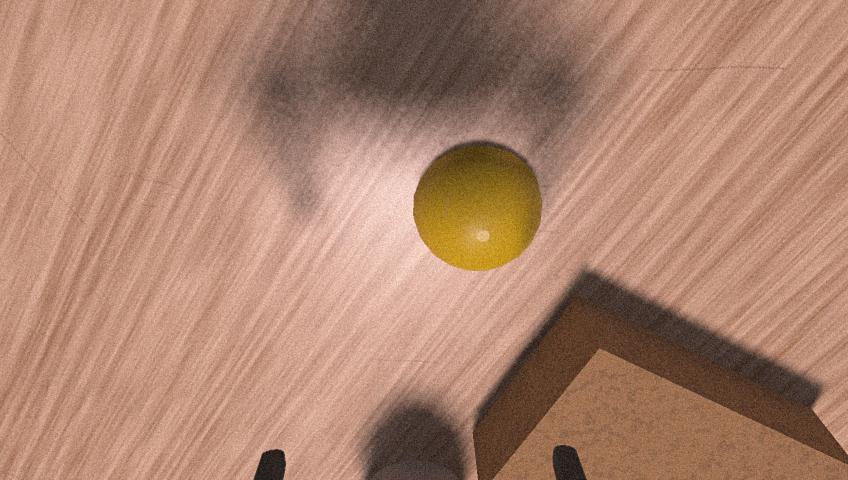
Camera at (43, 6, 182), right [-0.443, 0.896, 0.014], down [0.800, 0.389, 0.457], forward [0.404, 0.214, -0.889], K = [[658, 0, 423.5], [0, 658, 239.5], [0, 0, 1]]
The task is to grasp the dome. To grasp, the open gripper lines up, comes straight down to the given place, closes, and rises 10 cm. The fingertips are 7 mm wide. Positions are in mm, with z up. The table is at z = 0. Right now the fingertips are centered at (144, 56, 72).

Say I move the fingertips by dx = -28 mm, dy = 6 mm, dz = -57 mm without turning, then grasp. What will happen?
It slips out of the fingers as they lift.

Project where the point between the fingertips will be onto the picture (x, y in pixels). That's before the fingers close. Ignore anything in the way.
(478, 251)
